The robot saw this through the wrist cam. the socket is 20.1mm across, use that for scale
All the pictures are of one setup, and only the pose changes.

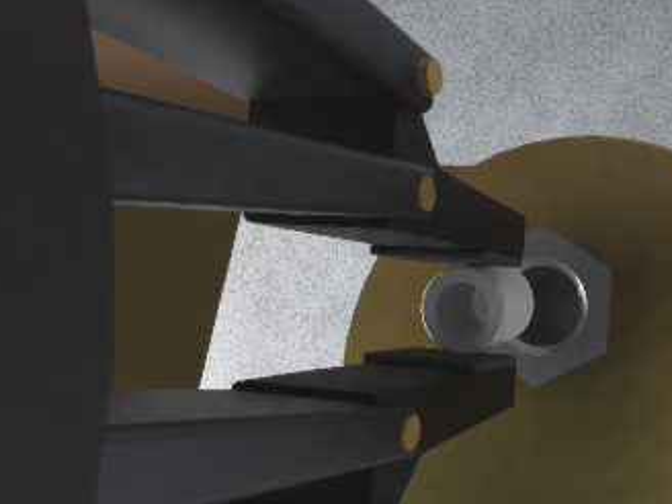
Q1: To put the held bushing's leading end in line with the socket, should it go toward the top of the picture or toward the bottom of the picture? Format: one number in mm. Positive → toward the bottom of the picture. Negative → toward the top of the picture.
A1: +0.7

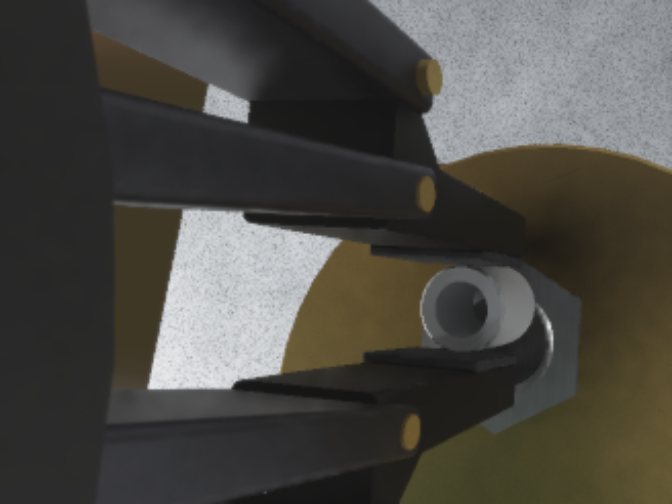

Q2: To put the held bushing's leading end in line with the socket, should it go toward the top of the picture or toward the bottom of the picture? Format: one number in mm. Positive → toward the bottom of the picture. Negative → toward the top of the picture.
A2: +7.8
